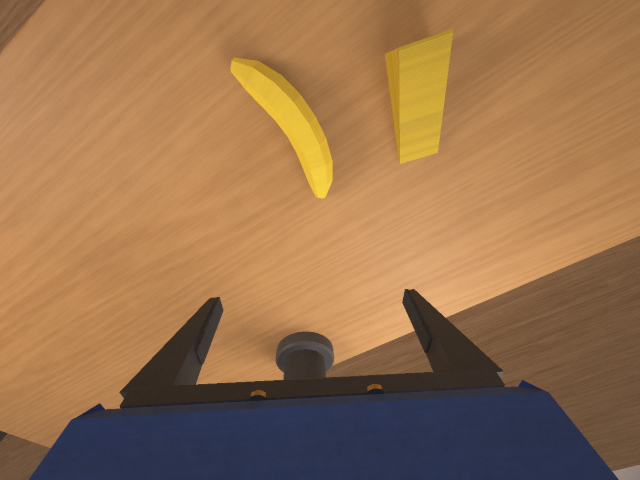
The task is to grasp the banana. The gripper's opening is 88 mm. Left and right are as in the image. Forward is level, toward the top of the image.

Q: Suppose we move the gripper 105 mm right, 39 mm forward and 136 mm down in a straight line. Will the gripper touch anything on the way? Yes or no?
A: No
